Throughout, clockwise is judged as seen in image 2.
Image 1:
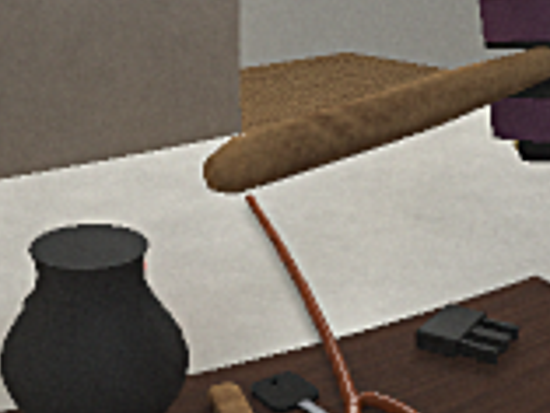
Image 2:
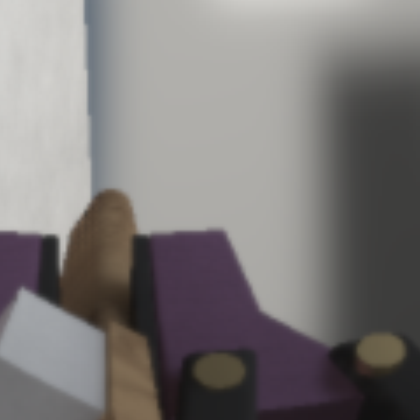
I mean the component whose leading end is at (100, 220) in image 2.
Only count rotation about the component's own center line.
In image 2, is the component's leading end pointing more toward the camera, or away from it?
Away
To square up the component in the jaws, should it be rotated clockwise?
No
